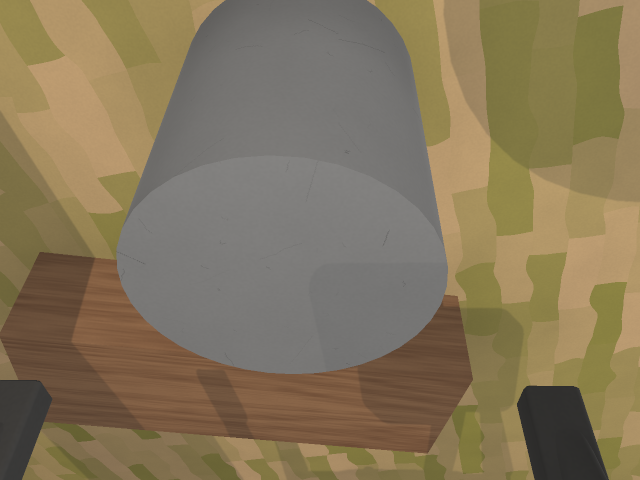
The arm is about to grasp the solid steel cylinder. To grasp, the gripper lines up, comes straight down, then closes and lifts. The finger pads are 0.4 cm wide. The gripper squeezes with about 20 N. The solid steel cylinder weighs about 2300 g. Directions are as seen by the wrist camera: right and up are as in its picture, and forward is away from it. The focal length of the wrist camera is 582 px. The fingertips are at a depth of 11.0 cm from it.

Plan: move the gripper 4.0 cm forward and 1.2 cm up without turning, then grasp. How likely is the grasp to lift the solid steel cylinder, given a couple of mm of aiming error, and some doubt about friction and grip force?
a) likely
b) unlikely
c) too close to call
b

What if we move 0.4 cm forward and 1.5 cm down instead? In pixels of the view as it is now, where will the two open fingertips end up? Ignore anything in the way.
(57, 460) and (512, 466)

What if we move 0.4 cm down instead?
(48, 409) and (519, 415)

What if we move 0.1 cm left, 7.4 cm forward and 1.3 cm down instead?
(153, 369) and (434, 372)
